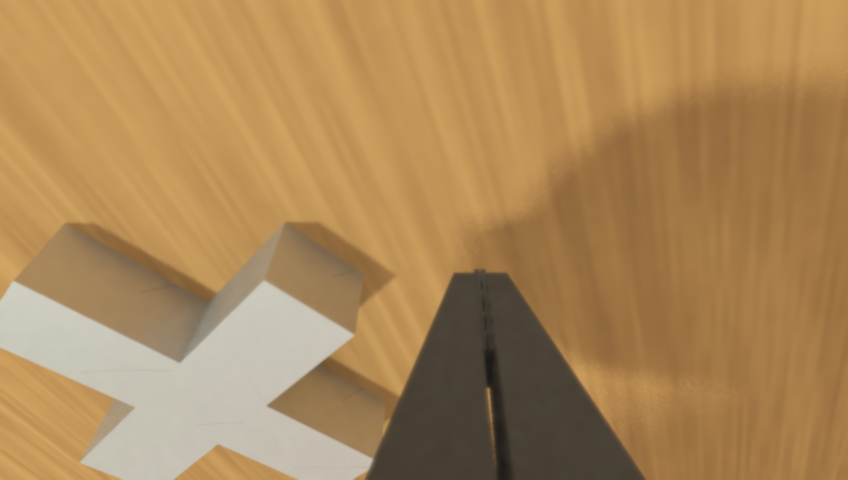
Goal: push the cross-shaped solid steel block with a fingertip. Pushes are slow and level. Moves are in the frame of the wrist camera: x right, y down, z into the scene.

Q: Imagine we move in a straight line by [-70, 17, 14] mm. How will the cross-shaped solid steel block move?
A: It slides, and turns counterclockwise by about 35° (seen from above).
